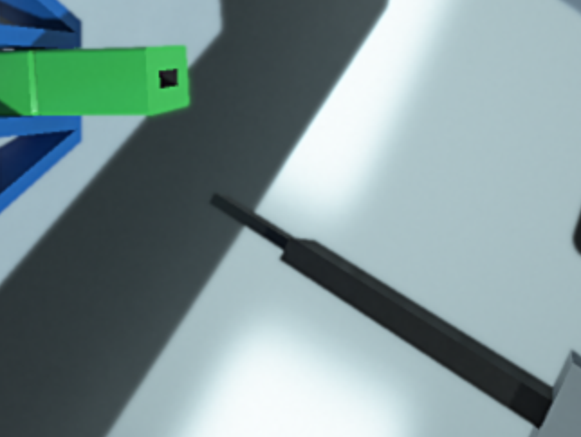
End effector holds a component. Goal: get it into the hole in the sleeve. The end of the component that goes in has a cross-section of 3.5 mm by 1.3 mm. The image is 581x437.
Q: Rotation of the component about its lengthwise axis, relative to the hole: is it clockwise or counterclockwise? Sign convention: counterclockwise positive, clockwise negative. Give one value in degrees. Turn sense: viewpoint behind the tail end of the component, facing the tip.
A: -18
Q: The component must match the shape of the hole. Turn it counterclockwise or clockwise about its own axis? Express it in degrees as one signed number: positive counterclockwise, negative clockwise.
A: +18
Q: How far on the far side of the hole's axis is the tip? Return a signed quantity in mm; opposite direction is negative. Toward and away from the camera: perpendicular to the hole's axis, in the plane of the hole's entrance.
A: +9.2
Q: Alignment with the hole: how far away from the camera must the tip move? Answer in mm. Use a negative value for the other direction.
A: -9.2
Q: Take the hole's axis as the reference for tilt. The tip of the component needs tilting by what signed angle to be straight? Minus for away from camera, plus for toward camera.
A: +10°
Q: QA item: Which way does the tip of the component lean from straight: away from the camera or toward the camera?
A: The tip leans 10° away from the camera.
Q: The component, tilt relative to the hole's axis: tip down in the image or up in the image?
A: Up
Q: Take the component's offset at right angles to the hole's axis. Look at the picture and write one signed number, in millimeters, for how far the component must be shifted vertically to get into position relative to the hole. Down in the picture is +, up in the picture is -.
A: -12.7 mm
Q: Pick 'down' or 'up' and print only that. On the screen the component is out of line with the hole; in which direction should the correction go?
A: up
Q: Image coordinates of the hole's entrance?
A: [168, 78]
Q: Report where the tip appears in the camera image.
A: [218, 199]
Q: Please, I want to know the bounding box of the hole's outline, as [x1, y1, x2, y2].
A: [158, 68, 178, 88]
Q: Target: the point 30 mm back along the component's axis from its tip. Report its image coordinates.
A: [459, 351]
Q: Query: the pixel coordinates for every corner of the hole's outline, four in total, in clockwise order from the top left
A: [158, 70], [177, 68], [178, 85], [159, 88]
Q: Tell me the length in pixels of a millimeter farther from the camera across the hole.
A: 4.8
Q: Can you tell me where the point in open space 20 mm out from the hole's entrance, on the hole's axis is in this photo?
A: [363, 75]
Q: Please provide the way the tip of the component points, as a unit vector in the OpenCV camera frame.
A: [-0.82, -0.40, 0.41]
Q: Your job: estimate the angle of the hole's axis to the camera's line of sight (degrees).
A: 63°
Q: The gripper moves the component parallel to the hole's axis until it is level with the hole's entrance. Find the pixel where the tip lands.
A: [203, 198]
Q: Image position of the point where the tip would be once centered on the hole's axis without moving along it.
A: [185, 78]
